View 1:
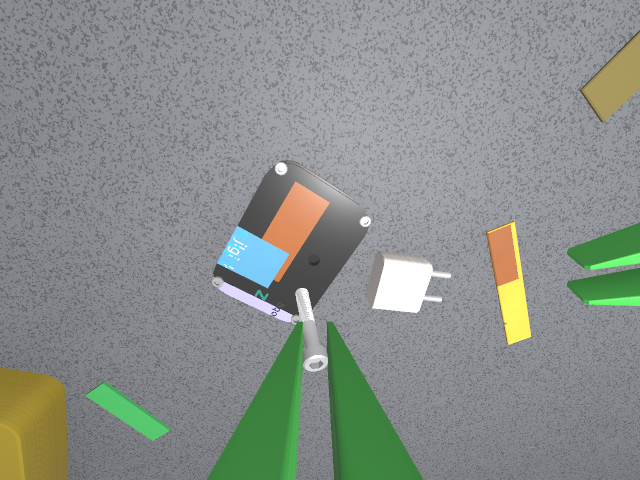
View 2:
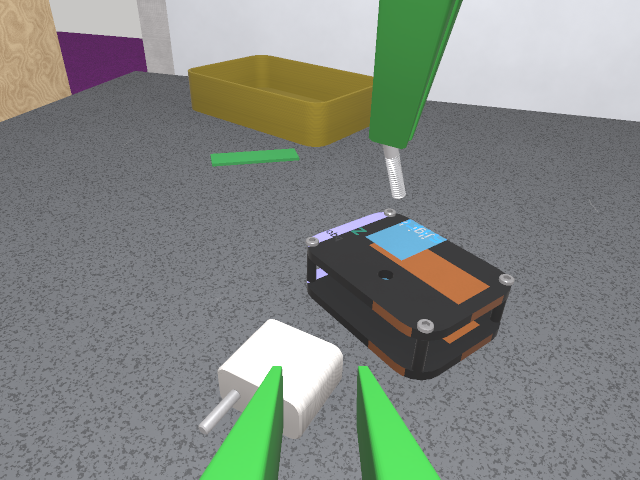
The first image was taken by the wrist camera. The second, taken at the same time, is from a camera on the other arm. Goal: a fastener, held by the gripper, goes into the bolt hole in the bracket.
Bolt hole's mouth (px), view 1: (313, 260)
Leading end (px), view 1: (301, 292)
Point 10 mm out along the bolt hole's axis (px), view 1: (314, 267)
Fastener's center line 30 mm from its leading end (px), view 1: (313, 348)
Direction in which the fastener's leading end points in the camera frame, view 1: [-0.18, -0.57, 0.80]
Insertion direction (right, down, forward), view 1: [-0.06, -0.37, 0.93]
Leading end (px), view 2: (399, 195)
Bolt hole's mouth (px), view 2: (385, 274)
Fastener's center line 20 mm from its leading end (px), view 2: (391, 153)
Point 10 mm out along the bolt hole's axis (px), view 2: (388, 256)
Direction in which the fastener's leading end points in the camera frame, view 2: [0.24, 0.81, 0.54]
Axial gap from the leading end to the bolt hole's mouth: 36.6 mm
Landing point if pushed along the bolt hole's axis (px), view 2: (390, 265)
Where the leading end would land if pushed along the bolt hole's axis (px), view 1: (300, 260)
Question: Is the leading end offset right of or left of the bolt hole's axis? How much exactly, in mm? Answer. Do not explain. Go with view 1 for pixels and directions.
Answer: Left, 7.5 mm
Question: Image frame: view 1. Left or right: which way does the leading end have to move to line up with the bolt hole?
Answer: Right
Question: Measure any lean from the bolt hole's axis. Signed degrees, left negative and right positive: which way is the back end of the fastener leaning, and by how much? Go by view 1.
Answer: +6°
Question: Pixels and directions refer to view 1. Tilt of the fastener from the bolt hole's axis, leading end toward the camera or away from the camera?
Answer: Toward
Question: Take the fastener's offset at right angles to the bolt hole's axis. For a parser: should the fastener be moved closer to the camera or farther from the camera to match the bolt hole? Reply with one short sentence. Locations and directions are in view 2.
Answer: It should be moved closer to the camera.
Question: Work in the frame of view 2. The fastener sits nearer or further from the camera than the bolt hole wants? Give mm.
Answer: Further, 7.4 mm.
